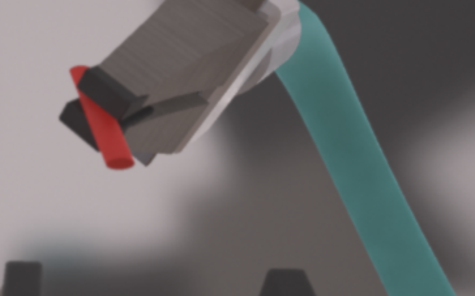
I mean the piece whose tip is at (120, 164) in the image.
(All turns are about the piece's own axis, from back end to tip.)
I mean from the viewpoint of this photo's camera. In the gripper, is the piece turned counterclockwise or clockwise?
counterclockwise
